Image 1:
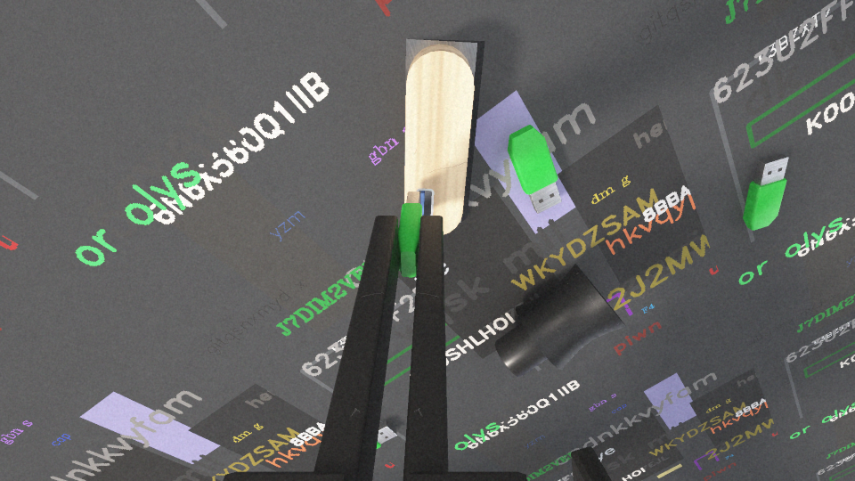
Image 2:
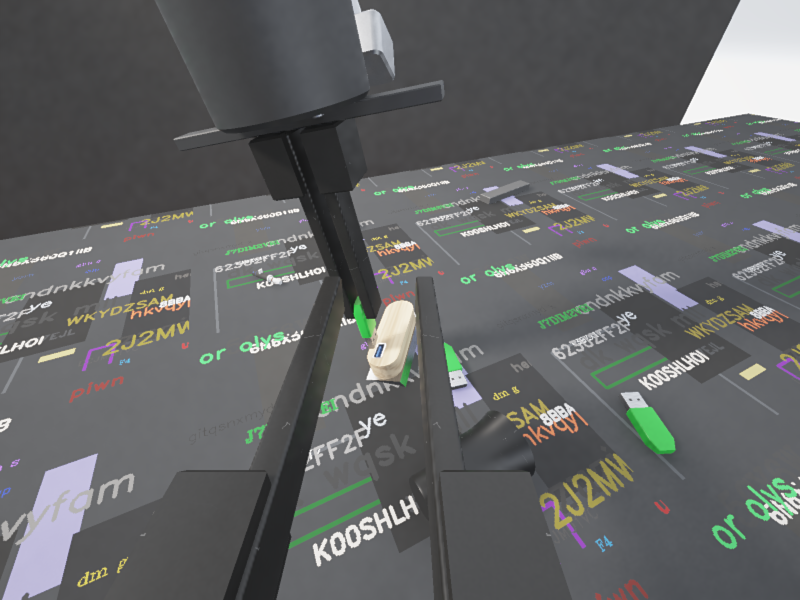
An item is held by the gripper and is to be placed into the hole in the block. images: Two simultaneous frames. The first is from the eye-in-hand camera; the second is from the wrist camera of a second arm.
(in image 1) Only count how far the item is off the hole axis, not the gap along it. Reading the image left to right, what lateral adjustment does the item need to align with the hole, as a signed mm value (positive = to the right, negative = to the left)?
+4.0 mm

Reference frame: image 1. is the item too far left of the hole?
yes

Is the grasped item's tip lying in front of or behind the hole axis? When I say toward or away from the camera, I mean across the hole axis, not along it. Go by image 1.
in front

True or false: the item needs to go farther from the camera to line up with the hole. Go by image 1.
True

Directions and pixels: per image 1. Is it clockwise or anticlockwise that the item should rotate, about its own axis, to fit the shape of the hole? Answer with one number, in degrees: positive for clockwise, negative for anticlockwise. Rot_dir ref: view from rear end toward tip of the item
3

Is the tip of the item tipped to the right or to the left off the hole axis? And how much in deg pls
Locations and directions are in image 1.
0°

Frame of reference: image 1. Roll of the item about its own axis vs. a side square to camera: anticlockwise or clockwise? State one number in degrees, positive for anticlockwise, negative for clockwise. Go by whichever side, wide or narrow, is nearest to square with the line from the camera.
7

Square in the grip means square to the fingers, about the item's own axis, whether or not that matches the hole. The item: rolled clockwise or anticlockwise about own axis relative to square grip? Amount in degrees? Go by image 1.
0°
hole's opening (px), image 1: [424, 205]
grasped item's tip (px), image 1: [414, 205]
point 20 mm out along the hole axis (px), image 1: [423, 231]
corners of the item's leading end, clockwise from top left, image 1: [407, 191], [419, 191], [420, 219], [408, 219]
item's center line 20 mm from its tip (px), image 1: [411, 232]
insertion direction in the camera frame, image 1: [0.00, -0.54, 0.84]
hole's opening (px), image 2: [379, 350]
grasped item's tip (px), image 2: [373, 342]
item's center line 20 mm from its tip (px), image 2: [366, 322]
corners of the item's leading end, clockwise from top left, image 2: [372, 336], [378, 336], [374, 349], [368, 349]
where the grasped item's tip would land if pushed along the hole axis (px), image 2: [375, 347]
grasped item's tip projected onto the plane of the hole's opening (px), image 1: [414, 199]

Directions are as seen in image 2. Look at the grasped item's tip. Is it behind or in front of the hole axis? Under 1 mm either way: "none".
behind

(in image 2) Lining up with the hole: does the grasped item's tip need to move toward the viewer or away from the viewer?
toward
